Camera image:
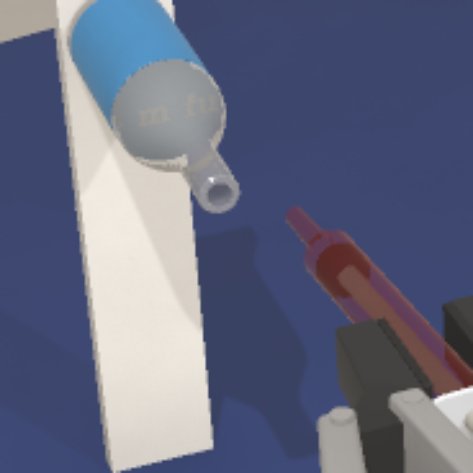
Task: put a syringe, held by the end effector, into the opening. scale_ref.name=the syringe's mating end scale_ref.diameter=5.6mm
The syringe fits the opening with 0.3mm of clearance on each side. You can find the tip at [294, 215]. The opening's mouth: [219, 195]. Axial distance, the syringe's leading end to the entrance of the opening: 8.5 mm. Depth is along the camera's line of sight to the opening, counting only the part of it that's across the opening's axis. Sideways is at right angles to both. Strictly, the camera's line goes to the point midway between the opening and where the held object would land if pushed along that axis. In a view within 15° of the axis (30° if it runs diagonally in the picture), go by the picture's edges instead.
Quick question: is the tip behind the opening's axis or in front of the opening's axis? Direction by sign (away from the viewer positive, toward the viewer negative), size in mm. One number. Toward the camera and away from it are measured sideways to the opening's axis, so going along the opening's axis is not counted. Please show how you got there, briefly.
Tip at [294, 215], opening at [219, 195]
Gap along the axis ≈ 8.5 mm
Pushed straight in, it lands at [282, 198]
Its miss has a component of 37.4 px away from the viewer
Scale that way ≈ 3.49 px/mm
Offset = 37.4 / 3.49 = 10.7 mm
Answer: +10.7

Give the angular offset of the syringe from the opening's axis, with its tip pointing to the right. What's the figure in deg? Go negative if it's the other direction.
-4

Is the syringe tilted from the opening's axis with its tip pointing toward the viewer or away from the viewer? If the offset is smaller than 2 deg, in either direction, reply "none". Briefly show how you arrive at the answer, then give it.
If it were straight, the syringe would be seen about 35° from end-on
It's seen about 34° from end-on
Its tail end leans 35 - 34 = 1° toward the viewer, so its tip points away from the viewer
Answer: none

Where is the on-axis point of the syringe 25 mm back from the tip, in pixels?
[335, 261]

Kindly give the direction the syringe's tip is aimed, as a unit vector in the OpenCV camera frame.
[-0.40, -0.41, 0.82]

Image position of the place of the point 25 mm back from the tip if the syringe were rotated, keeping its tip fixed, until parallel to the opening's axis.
[329, 266]
